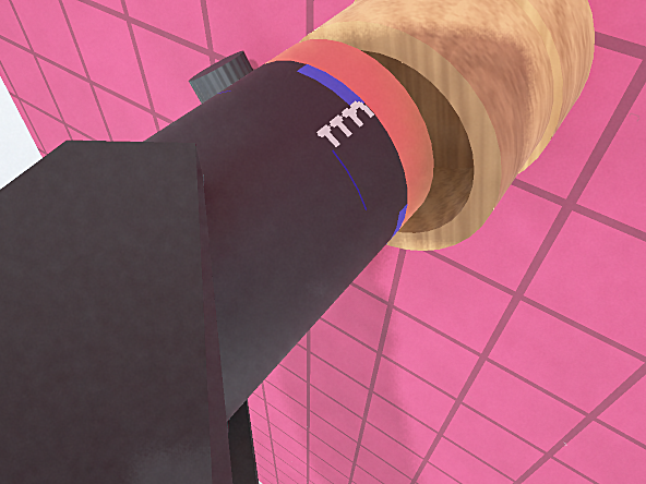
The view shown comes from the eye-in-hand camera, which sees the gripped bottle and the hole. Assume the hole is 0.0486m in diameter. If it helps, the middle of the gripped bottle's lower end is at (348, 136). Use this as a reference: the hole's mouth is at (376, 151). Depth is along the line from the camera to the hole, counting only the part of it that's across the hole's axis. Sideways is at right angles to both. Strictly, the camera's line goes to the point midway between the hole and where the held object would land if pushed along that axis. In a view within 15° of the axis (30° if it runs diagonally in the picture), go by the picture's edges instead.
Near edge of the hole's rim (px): (441, 92)
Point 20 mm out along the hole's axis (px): (329, 199)
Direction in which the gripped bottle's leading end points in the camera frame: [0.60, -0.62, 0.50]
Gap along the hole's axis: 3.8 mm
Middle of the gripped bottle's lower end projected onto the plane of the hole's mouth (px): (357, 128)
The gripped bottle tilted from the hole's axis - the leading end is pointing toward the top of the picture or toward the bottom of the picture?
Down
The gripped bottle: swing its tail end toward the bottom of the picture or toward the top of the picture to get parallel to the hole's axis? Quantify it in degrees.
Down, 2.0°
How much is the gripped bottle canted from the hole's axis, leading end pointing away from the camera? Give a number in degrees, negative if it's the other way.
-1.4
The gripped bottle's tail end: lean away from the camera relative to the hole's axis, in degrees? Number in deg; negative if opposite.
1.4
